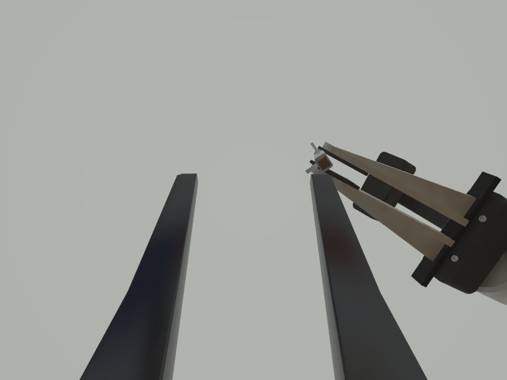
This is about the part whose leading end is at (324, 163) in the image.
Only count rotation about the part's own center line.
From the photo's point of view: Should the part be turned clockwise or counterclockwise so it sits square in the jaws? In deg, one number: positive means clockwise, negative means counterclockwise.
-26
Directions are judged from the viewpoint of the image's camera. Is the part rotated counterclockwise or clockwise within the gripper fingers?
clockwise
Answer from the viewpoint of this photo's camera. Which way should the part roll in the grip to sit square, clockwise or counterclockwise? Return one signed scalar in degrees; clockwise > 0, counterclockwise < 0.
-26
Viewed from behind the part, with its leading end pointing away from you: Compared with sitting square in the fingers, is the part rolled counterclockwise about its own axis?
yes
